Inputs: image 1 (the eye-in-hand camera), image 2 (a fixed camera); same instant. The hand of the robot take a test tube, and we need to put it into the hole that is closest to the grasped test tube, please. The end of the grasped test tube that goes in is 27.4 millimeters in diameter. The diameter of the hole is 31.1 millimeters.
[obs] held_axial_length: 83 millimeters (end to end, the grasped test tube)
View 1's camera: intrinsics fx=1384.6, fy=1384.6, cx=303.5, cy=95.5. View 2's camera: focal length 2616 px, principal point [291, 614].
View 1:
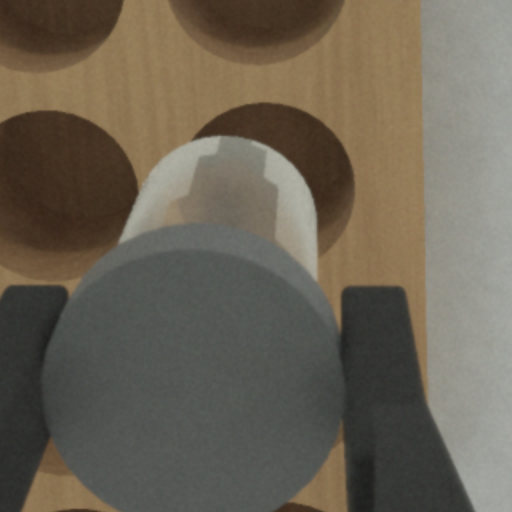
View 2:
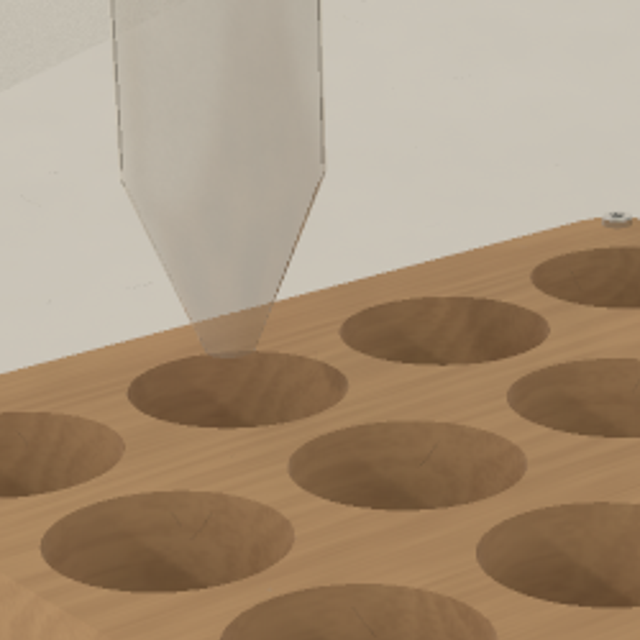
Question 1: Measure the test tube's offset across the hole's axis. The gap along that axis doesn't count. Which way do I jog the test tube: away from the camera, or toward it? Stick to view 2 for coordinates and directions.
away
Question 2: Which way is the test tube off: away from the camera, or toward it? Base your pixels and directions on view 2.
toward
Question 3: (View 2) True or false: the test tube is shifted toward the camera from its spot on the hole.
True
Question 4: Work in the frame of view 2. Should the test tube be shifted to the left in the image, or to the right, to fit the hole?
It should be shifted to the right.
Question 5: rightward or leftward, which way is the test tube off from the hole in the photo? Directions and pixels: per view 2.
leftward
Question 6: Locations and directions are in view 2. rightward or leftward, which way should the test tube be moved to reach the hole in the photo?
rightward
